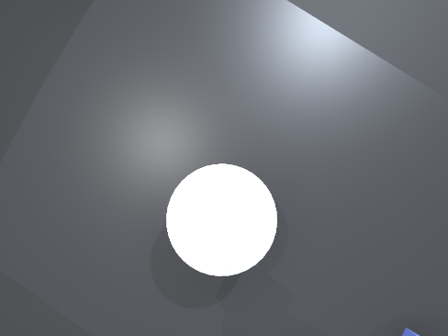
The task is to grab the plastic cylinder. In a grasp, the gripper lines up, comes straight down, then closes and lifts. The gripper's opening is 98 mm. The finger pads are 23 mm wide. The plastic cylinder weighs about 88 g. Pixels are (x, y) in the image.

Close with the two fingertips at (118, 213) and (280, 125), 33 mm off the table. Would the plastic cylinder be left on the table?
Yes
